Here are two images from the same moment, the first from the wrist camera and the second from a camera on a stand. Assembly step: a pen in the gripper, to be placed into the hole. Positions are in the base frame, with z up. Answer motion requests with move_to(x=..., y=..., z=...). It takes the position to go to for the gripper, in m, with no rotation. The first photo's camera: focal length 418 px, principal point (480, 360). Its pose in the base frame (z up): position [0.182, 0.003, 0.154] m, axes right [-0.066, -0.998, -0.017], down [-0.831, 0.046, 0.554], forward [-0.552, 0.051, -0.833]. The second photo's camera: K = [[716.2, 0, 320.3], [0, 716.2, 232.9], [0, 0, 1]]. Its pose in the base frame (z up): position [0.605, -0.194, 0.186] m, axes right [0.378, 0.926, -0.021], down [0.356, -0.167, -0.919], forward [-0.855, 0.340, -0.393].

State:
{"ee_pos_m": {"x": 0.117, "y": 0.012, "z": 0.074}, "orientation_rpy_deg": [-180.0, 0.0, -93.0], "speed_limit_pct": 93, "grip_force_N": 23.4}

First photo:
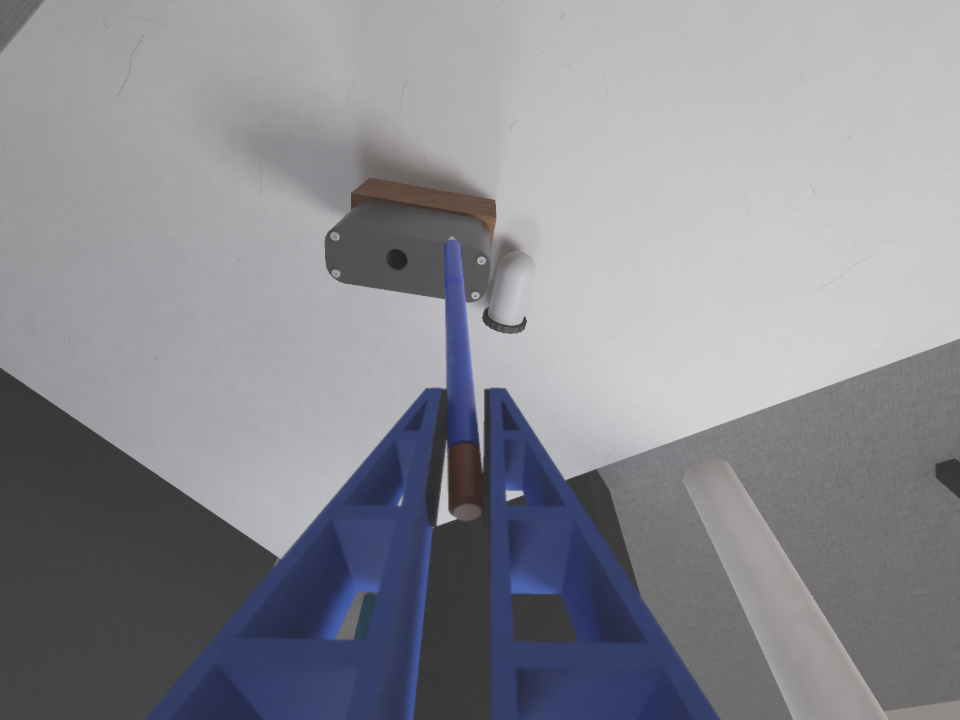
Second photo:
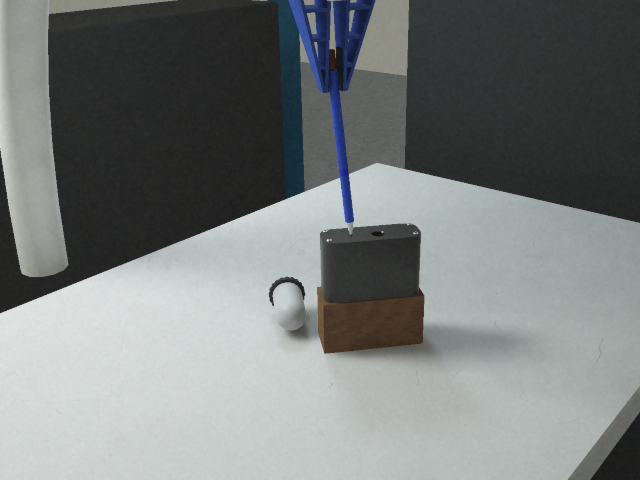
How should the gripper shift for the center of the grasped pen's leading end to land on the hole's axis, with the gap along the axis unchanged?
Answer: move_to(x=0.105, y=0.042, z=0.074)

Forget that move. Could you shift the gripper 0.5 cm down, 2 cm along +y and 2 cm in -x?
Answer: move_to(x=0.097, y=0.032, z=0.069)
